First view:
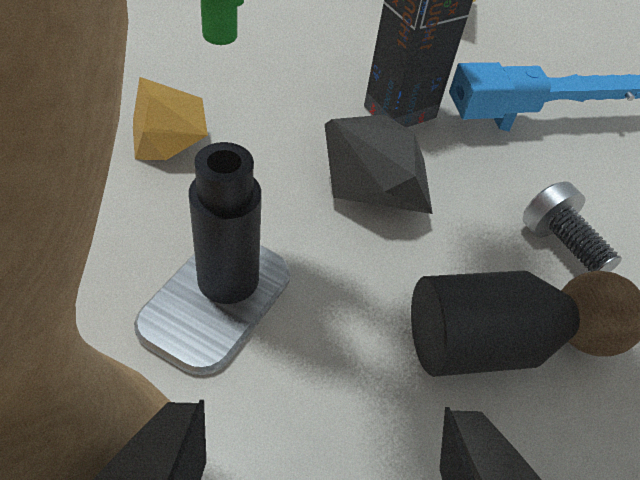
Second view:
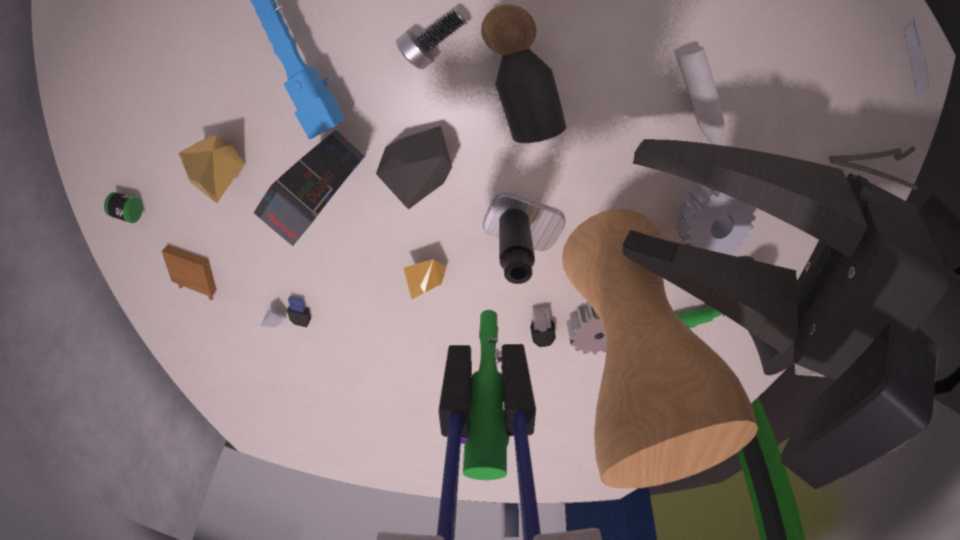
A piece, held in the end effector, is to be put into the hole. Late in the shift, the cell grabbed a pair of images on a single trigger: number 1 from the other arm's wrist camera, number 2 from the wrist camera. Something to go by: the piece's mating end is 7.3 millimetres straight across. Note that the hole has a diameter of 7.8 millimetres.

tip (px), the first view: [220, 35]
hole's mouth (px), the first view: [224, 161]
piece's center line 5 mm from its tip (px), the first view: [219, 13]
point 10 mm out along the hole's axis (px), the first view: [223, 126]
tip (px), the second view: [488, 315]
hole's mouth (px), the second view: [518, 273]
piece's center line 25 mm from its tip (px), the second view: [487, 364]
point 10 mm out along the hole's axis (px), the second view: [519, 288]
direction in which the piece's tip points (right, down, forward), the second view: [0.03, -0.63, 0.77]
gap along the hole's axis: 0.0231 m
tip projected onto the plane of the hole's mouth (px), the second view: [489, 279]
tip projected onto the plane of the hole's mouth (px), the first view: [223, 122]

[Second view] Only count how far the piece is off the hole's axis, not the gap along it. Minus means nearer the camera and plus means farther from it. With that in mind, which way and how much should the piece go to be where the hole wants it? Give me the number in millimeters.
-3.2 mm

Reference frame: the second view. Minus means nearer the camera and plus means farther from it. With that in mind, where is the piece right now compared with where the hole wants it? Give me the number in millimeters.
+3.2 mm

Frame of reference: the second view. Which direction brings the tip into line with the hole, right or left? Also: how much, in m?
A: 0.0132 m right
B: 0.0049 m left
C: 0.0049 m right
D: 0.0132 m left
A

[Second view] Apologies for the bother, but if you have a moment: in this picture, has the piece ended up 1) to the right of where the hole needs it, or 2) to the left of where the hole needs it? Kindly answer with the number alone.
2

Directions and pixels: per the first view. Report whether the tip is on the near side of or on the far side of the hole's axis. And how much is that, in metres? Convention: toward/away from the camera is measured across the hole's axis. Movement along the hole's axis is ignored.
0.0136 m to the far side
